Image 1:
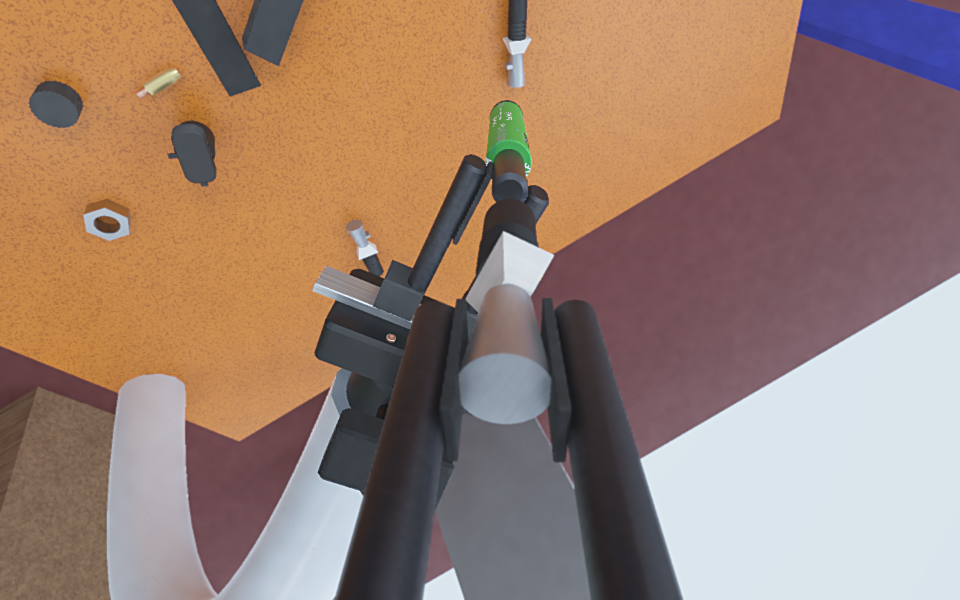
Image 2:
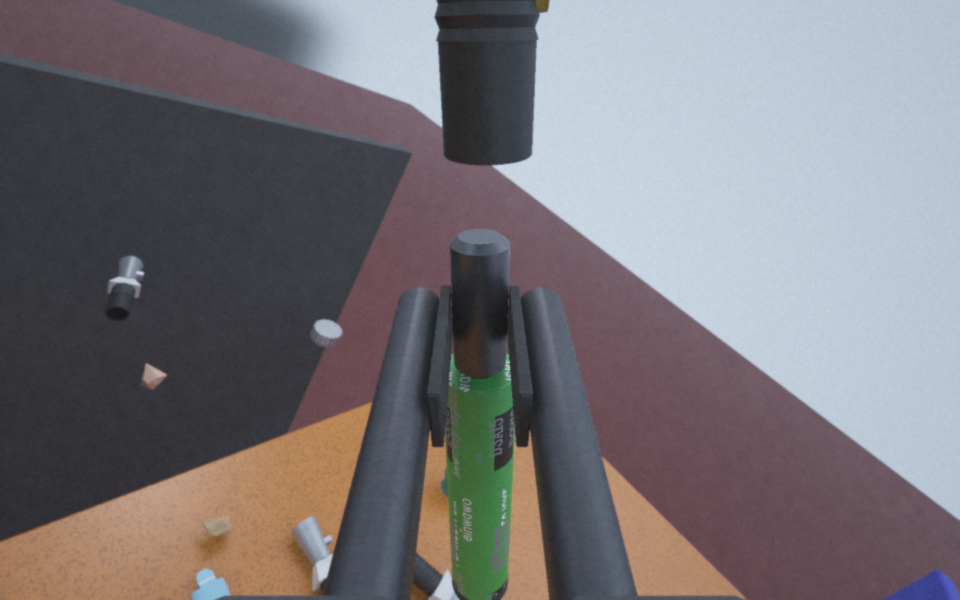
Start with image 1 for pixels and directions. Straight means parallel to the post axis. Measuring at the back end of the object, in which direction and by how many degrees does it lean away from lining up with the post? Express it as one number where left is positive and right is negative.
+2°
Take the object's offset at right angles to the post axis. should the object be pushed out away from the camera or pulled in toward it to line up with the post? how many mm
pulled in toward the camera, 4.3 mm
